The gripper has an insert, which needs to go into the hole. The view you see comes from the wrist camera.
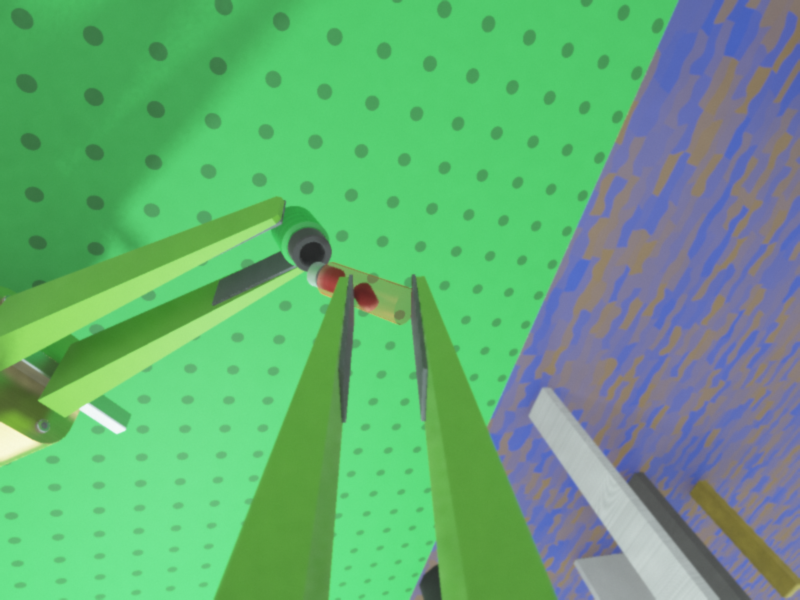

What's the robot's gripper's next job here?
Swing the insert's tail end 29 degrees left, pivoting on its tip. Move the insert 1 mm right and 3 mm toward the top of the picture. Then push it straight in.

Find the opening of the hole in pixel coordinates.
(312, 254)

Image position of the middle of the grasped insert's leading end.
(315, 273)

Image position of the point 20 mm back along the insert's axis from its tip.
(369, 293)

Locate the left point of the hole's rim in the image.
(300, 256)

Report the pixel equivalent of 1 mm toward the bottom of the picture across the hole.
3.1

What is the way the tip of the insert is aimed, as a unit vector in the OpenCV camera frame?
[-0.80, -0.29, 0.52]

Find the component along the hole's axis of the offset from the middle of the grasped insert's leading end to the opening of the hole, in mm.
6

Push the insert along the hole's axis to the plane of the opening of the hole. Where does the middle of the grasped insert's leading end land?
(309, 264)

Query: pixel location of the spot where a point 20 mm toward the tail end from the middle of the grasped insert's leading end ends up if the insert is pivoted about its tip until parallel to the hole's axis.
(337, 305)

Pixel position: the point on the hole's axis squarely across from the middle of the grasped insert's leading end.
(319, 262)
